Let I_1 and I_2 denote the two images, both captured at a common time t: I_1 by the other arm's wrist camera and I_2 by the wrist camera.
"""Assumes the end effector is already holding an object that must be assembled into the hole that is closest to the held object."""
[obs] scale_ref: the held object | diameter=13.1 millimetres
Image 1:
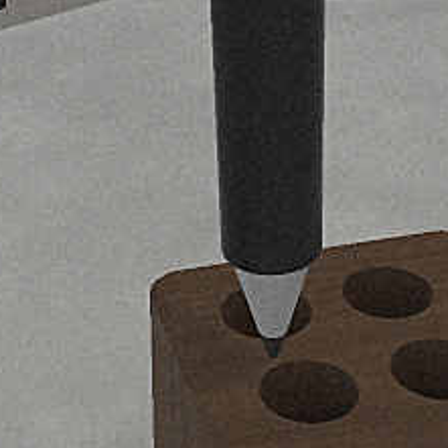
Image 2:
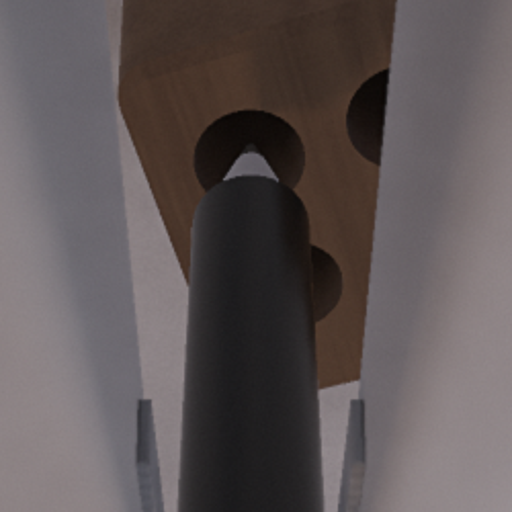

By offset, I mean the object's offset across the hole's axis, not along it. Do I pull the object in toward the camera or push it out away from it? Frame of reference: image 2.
Push it out away from the camera, 5.2 mm.
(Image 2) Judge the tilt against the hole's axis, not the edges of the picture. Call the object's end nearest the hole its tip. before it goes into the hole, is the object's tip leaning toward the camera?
no
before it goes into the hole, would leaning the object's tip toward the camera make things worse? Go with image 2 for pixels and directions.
no
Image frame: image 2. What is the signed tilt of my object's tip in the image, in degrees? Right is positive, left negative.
1.7°
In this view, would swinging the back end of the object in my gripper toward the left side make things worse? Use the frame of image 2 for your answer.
Yes
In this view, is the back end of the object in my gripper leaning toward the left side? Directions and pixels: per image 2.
Yes
